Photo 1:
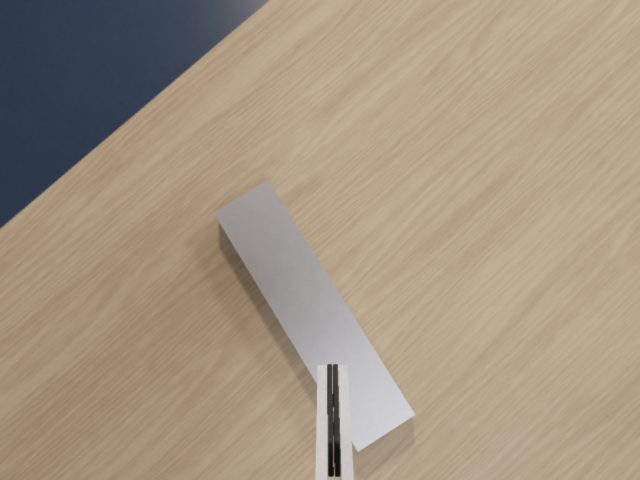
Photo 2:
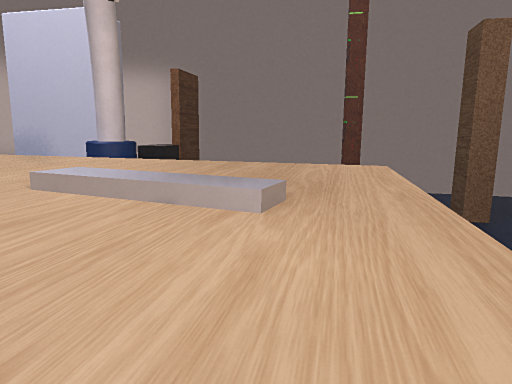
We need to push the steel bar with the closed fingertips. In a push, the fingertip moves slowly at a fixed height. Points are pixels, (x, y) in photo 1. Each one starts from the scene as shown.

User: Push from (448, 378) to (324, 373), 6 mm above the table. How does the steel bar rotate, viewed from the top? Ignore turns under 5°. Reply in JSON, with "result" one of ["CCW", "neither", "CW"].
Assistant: {"result": "CW"}

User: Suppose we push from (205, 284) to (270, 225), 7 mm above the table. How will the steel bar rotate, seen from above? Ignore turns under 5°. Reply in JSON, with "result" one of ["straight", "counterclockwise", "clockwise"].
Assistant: {"result": "clockwise"}

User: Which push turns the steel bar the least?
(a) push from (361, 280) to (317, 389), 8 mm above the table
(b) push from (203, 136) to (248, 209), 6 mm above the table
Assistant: (b)

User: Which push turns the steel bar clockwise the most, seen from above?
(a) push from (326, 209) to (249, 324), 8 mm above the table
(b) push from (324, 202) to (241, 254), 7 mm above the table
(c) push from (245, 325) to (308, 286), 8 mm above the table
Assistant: (c)
